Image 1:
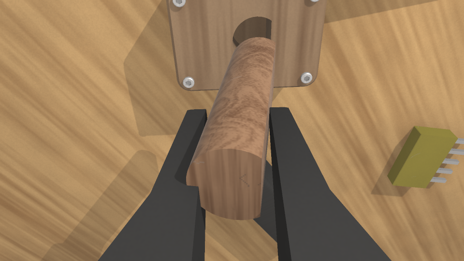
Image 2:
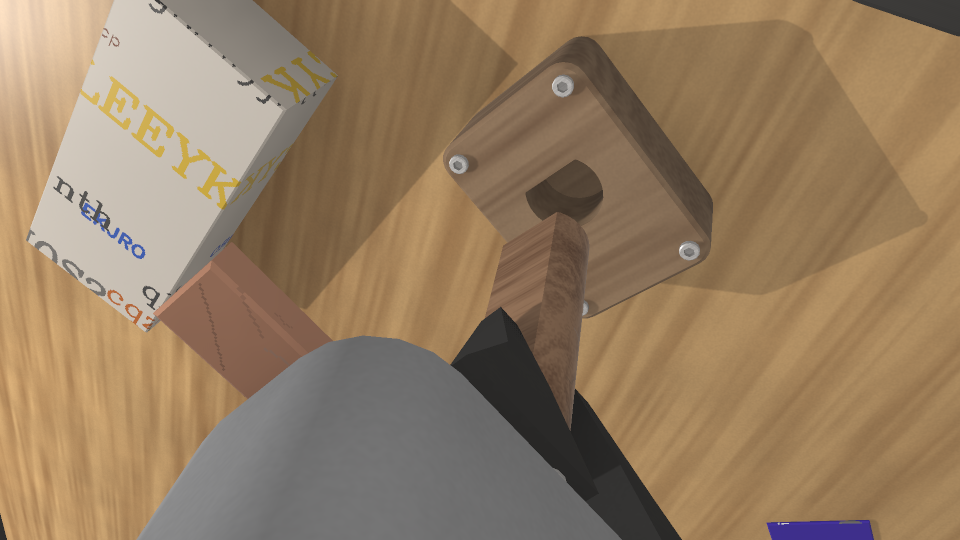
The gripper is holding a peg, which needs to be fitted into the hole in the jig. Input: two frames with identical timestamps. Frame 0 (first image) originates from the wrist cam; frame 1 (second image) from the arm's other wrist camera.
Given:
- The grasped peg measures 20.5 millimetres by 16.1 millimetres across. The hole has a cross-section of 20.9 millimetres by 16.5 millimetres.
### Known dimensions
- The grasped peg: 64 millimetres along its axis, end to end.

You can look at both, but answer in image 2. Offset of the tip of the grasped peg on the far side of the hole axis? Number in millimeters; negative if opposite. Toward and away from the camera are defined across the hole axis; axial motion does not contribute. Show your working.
Image 2: tip at (545, 245), hole at (563, 193)
Image 1: tip at (258, 64), hole at (256, 41)
Let g be the gap along the axis, d the offset away from image 2's camera, and s the offset to the right in image 2
s ≈ 1.1 mm
In image 2 it looks 12.7 mm out along the axis: 0.47 g + 0.88 d - 0.01 s = 12.7
In image 1 it looks 8.2 mm out along the axis: 0.35 g - 0.9 d + 0.27 s = 8.2
Solving: g = 25.2 mm, d = 1.0 mm
So: 1.0
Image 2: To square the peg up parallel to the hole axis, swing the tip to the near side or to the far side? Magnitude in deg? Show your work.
If it were straight, the peg would be seen about 33° from end-on
It's seen about 39° from end-on
Its tail end leans 39 - 33 = 6° to the far side, so its tip points to the near side
So: far side, 6°
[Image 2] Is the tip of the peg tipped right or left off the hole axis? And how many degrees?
left, 8°
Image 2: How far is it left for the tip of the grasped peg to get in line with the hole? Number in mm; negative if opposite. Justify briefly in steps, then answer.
Tip at (545, 245), hole at (563, 193)
Gap along the axis ≈ 24.9 mm
Pushed straight in, it lands at (566, 198)
Its miss has a component of 4.1 px right
Scale that way ≈ 3.79 px/mm
Offset = 4.1 / 3.79 = 1.1 mm
So: 1.1
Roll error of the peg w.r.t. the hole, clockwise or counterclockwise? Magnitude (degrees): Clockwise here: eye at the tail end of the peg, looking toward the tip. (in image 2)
0°
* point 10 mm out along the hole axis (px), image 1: (258, 49)
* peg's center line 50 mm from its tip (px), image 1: (241, 146)
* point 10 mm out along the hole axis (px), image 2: (555, 211)
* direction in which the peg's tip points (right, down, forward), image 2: [0.18, -0.65, 0.74]
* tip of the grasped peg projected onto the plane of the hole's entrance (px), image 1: (253, 40)
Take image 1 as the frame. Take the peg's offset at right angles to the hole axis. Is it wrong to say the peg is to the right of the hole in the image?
Yes
